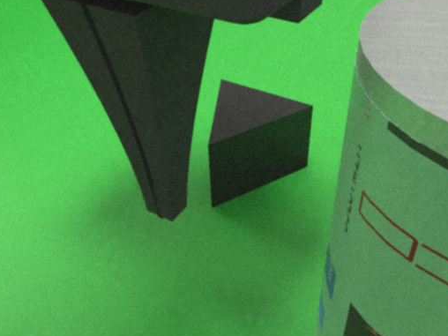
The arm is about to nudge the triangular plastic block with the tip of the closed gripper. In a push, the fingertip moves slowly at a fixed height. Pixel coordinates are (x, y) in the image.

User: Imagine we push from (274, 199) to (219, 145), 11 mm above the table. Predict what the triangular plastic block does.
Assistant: It slides, and turns clockwise by about 60° (seen from above).
